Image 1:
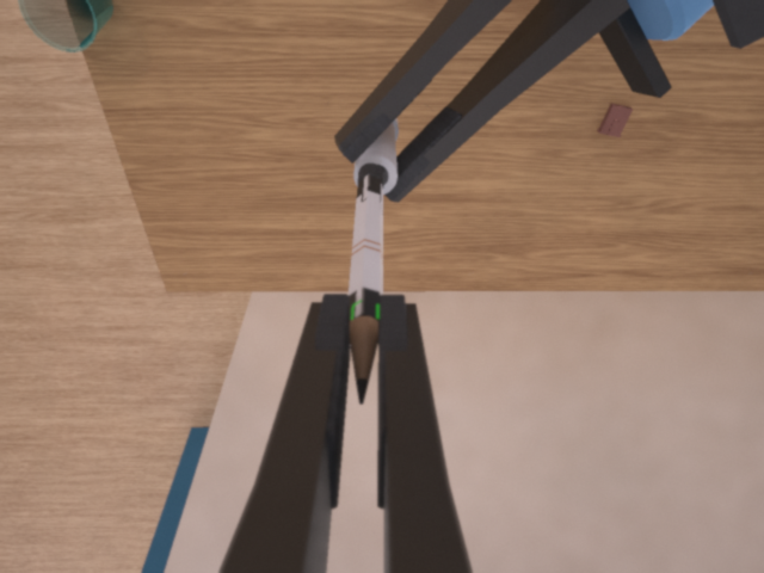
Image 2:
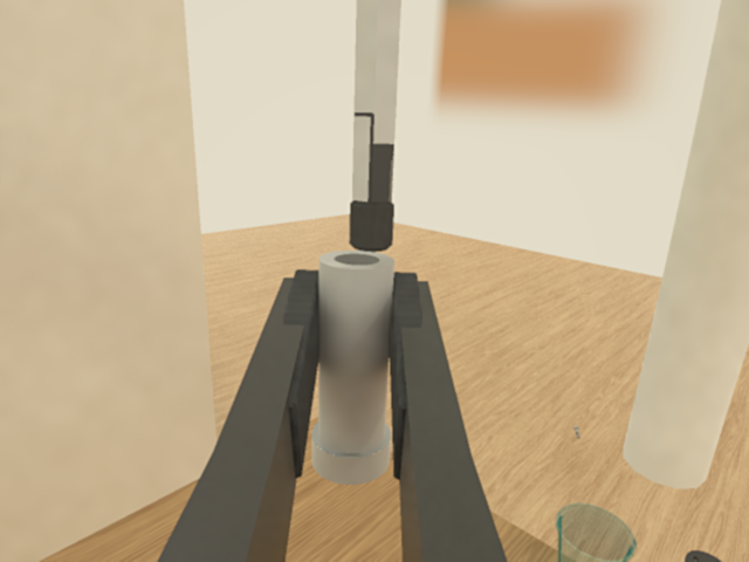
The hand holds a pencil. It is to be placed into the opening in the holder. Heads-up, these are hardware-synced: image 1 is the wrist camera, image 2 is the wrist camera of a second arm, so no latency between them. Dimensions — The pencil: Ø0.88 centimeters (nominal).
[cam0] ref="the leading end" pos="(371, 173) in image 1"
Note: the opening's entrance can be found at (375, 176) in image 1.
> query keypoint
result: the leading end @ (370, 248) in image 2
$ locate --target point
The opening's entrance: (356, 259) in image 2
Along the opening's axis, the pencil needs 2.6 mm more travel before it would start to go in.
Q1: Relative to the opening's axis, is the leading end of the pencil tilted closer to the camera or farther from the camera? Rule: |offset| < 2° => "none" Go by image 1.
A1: none
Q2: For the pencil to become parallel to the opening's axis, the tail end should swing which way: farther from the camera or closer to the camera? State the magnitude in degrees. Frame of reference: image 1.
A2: 0°
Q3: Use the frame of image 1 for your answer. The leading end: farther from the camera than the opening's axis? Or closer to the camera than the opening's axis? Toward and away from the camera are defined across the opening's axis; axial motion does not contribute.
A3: closer
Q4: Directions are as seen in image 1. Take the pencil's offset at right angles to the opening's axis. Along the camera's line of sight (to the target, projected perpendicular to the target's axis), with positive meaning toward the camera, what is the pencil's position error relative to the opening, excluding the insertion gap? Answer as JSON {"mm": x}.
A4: {"mm": 2}
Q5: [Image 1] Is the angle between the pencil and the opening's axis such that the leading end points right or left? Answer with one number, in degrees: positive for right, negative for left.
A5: 0
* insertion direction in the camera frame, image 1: [-0.01, -0.64, 0.77]
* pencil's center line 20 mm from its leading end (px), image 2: (374, 145)
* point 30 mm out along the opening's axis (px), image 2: (361, 102)
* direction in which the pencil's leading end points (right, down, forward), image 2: [-0.04, 0.95, 0.31]
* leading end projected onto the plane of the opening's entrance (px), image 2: (370, 260)
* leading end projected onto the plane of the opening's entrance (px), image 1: (371, 170)
